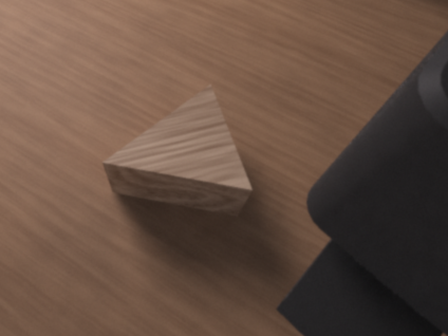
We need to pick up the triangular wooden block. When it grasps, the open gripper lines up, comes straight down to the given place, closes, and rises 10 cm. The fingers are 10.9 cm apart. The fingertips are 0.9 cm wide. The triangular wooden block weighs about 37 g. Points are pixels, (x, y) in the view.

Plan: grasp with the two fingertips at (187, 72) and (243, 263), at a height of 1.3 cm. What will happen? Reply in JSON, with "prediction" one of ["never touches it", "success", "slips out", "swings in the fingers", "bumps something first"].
{"prediction": "success"}
